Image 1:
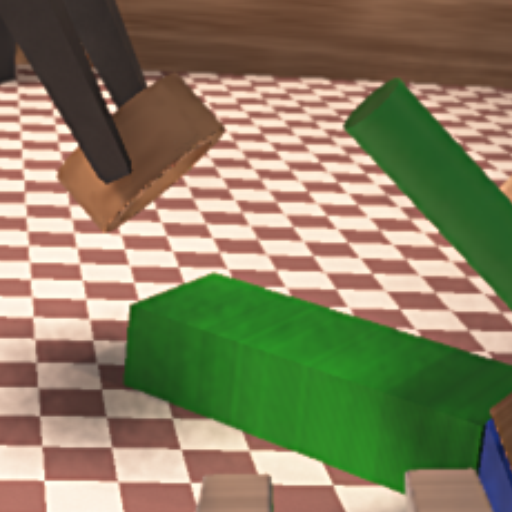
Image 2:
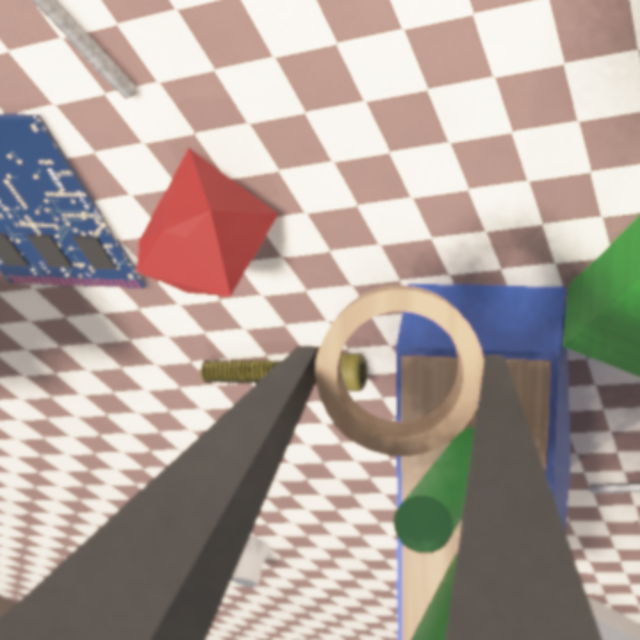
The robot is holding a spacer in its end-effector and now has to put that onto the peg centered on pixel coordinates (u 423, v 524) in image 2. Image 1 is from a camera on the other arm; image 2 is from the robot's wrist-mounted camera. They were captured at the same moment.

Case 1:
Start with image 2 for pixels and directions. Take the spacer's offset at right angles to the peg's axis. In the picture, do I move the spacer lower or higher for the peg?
Move it lower in the picture.
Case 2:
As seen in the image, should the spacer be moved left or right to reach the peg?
Right
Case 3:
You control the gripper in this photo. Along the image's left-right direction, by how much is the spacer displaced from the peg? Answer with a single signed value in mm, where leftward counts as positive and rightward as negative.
+1.0 mm
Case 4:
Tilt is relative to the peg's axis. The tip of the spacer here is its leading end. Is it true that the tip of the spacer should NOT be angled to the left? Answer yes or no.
yes
